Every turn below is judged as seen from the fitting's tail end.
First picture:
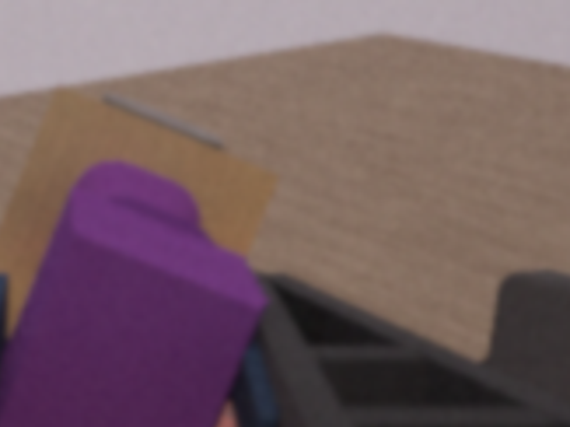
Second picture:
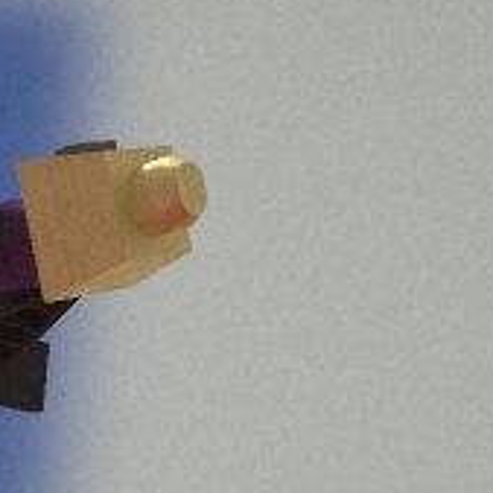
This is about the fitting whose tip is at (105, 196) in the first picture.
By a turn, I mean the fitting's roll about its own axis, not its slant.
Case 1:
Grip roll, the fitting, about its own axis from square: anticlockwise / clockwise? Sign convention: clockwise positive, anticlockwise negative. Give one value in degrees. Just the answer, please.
22
